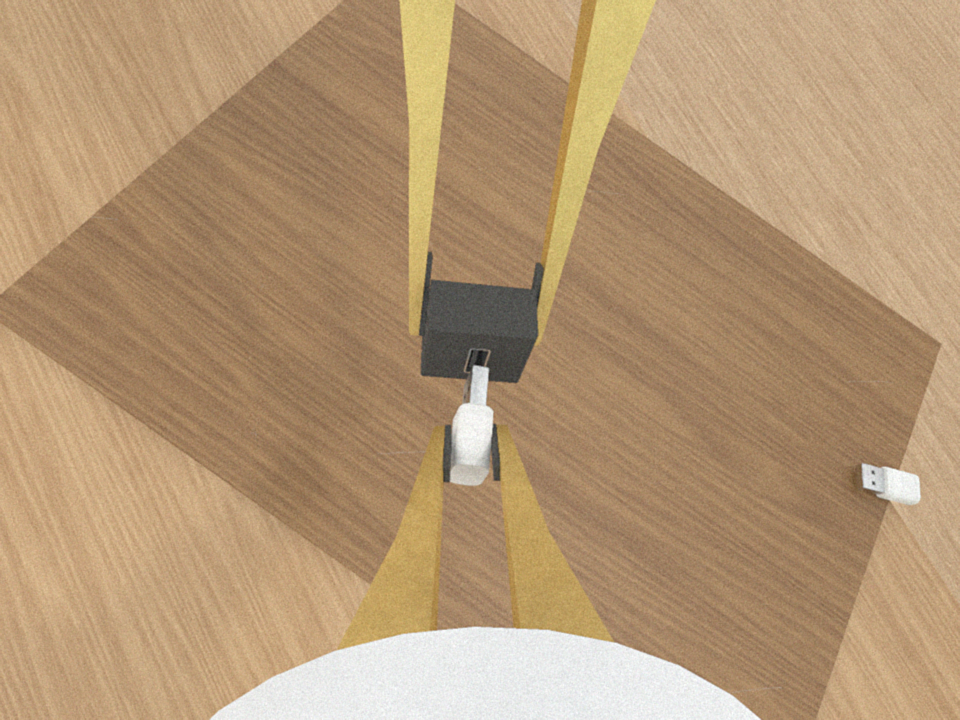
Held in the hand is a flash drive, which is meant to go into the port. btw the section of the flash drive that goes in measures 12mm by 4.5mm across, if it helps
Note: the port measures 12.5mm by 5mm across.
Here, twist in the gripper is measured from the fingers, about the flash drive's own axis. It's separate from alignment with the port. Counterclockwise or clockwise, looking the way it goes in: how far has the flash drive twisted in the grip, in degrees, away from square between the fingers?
clockwise, 13 degrees
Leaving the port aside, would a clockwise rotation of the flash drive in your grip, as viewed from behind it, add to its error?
Yes
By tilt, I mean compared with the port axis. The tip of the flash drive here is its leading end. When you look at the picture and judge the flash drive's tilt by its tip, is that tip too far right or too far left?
The tip is too far right.
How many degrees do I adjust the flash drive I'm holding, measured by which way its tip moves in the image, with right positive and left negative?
-4°
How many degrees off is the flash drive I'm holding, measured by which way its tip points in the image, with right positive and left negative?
4°
